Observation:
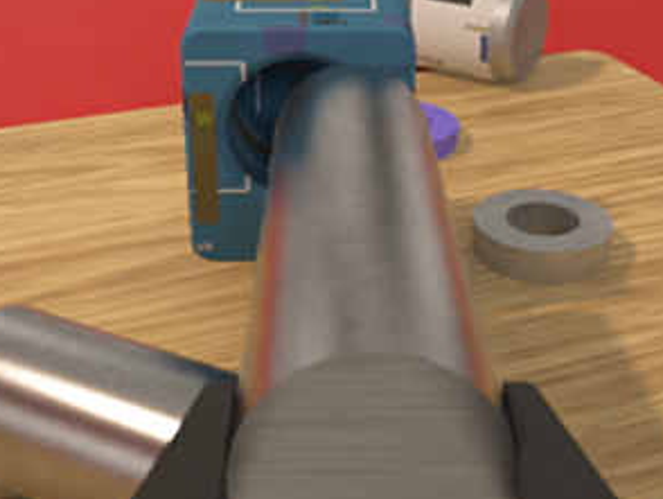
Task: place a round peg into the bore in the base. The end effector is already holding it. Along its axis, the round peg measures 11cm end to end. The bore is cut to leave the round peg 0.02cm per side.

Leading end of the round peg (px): (351, 139)
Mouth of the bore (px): (300, 133)
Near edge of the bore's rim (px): (301, 61)
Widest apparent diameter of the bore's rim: 151 px
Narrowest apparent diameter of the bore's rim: 138 px
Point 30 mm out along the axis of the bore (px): (294, 200)
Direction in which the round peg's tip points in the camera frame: [-0.01, -0.32, 0.95]
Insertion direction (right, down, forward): [0.00, -0.40, 0.92]
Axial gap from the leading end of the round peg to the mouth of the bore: 7.4 mm
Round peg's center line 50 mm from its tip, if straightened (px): (355, 269)
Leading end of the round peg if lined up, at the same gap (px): (298, 148)
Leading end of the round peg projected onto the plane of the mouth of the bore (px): (351, 124)
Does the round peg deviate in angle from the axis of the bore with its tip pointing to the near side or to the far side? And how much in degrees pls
Far side, 5°
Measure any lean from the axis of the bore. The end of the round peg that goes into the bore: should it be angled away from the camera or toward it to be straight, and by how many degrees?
Toward the camera, 5°
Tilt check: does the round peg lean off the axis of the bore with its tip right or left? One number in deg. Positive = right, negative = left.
0
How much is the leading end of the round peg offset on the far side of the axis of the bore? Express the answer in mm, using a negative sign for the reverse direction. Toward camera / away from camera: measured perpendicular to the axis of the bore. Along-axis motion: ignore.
-2.3
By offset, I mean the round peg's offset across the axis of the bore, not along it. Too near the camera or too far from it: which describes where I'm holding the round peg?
Too near the camera.
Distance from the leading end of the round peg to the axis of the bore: 10.3 mm
